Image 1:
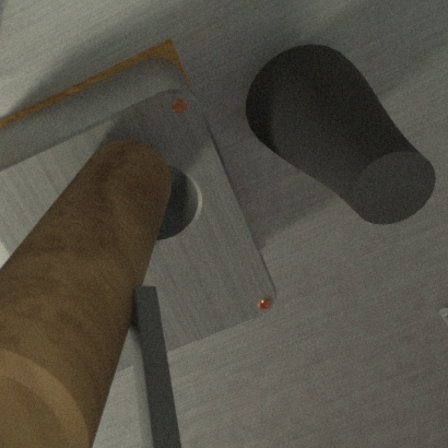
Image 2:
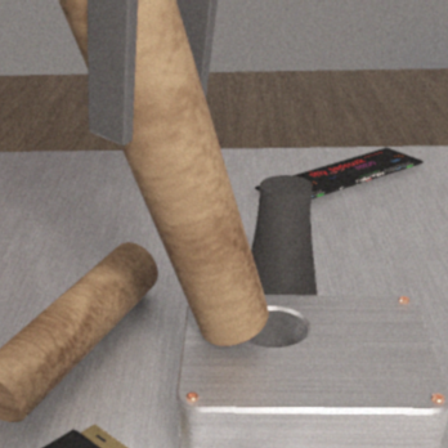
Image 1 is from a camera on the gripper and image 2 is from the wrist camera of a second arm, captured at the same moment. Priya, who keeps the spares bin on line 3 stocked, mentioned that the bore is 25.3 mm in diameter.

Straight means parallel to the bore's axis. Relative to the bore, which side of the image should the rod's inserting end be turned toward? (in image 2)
Left
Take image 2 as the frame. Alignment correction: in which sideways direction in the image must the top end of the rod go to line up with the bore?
Right
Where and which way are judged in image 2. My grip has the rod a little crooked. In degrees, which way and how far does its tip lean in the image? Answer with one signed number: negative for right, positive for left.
-15°
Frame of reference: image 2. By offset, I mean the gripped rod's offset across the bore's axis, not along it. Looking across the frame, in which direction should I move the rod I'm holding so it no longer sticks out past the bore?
To the right.
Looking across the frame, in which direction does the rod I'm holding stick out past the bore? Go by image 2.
To the left.
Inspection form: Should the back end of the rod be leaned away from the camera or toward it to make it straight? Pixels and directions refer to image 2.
The back end should be leaned 11° away from the camera.
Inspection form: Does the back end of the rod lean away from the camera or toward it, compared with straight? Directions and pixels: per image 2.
The back end leans 11° toward the camera.
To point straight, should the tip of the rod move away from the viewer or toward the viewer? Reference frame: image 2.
toward
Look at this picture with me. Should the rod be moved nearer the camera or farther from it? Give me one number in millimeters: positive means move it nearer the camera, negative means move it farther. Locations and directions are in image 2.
-4.3 mm
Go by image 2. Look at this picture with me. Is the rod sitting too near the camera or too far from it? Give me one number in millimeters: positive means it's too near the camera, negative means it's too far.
+4.3 mm
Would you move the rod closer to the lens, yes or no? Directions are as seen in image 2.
No
